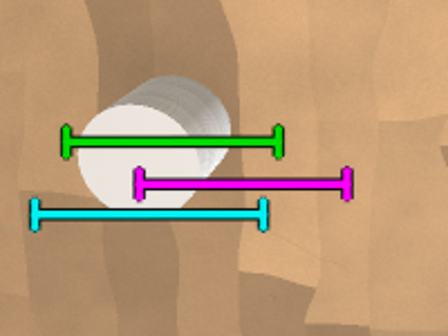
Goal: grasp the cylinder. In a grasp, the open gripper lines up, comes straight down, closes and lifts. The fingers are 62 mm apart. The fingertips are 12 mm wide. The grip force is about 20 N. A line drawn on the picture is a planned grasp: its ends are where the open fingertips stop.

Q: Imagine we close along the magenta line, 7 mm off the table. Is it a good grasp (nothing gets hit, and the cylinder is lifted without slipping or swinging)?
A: No.
